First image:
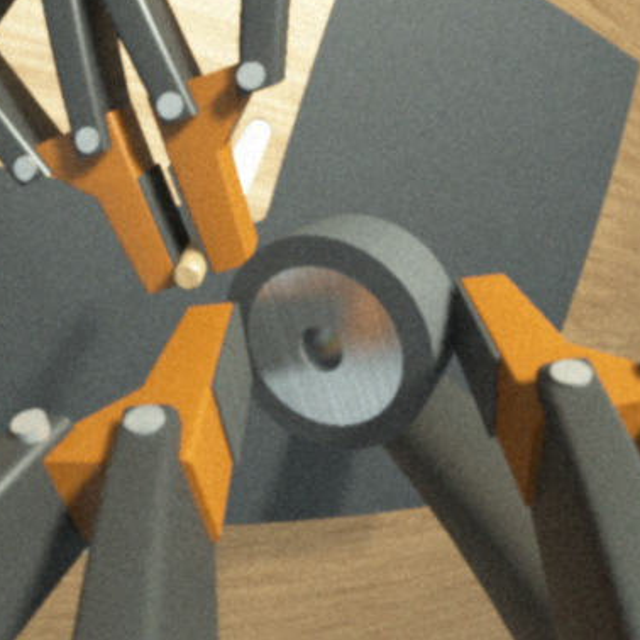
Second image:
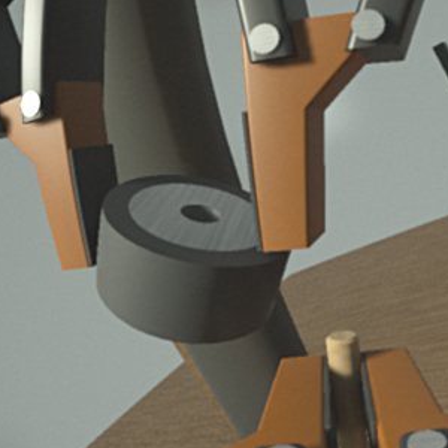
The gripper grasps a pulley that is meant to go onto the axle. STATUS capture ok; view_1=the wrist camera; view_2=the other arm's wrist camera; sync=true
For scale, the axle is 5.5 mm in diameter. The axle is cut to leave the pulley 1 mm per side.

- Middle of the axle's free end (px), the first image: [187, 277]
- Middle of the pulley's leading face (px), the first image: [361, 313]
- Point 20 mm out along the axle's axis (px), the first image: [162, 334]
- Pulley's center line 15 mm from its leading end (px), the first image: [323, 347]
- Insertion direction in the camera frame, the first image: [-0.09, -0.41, 0.91]
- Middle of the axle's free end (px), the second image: [342, 335]
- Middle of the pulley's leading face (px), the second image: [185, 287]
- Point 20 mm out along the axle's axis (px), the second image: [331, 216]
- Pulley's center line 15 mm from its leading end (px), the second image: [199, 218]
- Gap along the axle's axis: 8.0 mm
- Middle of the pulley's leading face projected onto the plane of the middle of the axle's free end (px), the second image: [192, 326]
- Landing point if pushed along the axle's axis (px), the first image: [357, 292]
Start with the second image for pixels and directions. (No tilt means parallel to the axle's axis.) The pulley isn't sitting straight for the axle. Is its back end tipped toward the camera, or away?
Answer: Toward
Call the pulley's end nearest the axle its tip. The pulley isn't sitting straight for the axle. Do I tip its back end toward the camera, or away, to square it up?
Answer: Away
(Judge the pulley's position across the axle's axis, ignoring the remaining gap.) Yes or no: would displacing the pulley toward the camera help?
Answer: Yes
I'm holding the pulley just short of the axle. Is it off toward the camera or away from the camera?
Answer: It's off away from the camera.
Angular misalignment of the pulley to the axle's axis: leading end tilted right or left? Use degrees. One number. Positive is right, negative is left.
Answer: -20
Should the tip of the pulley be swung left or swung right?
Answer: It should be swung right.
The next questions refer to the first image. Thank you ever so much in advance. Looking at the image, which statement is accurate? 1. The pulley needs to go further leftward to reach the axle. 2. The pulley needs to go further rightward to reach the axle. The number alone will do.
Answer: 1
